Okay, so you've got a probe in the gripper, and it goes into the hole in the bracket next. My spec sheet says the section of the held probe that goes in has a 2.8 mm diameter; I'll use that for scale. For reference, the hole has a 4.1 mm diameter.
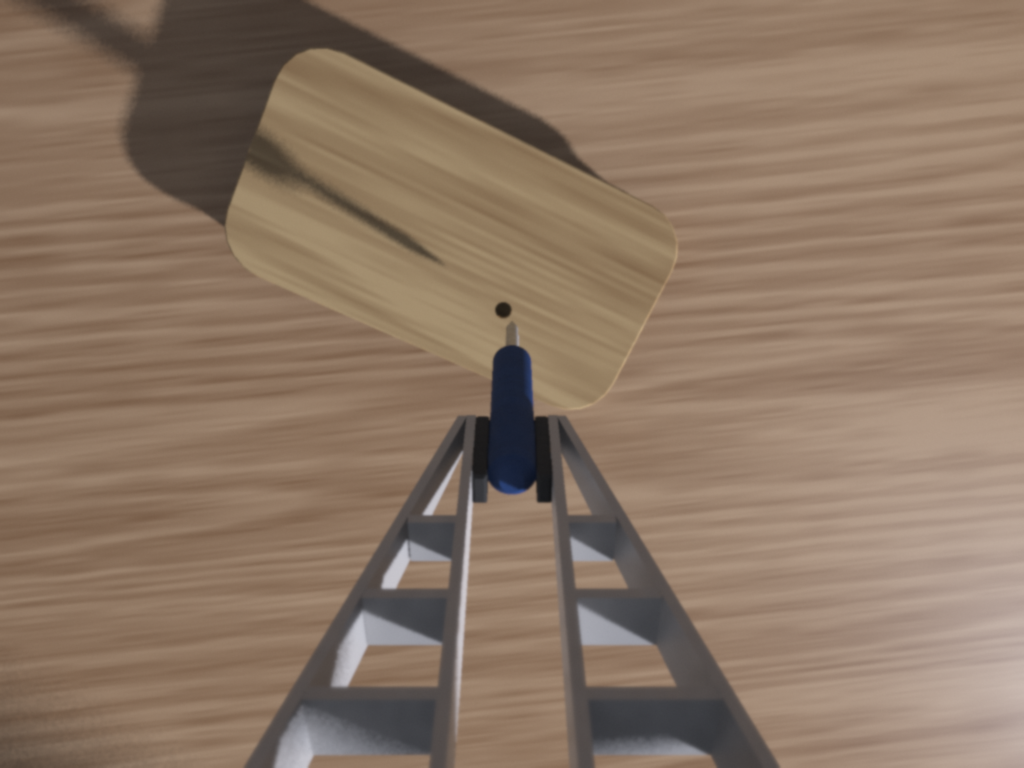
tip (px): [511, 321]
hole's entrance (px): [503, 310]
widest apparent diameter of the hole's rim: 17 px
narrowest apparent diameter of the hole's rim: 17 px
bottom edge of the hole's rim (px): [503, 318]
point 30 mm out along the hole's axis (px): [507, 336]
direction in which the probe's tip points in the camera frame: [0.00, -0.49, 0.87]
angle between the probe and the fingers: 0.0°
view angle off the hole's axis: 10.5°
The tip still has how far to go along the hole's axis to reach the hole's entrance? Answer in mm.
Unclear when looking along the axis: probably 6 to 26 mm. A look from the side would help.
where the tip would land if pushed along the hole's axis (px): [510, 314]
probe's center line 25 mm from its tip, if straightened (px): [517, 345]
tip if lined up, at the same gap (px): [504, 317]
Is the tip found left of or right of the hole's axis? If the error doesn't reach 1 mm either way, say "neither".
right
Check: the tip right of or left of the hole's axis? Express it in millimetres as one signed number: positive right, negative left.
2
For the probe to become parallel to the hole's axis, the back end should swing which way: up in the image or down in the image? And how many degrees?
13.4° up
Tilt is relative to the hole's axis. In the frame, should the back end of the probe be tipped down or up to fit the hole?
up
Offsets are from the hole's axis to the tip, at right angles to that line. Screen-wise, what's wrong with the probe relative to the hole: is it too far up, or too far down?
It's too far down on the screen.
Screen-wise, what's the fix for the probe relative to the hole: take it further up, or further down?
Take it further up on the screen.
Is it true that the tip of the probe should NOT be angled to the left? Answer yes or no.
no
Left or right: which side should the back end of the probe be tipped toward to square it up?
Right
